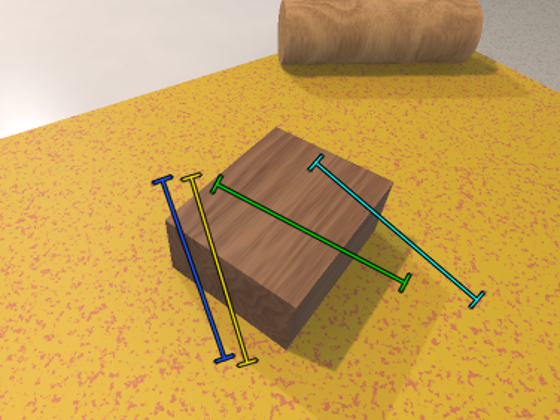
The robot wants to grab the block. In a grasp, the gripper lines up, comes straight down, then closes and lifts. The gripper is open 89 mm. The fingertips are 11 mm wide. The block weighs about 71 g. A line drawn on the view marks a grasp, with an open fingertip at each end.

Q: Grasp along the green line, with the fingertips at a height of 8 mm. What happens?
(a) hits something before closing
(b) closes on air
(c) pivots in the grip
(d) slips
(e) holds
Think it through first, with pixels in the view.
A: Open fingertips: (216, 184) and (405, 282)
Way in: clear.
The fingers overlap it by 22 mm from their tips.
Width at the pads: 56 mm
Once gripped, the pads press on it head-on.
Weight: about 71 g
Center of mass: (280, 225), 9 mm horizontally from the middle of where it's gripped
The pads can hold that.
Answer: e
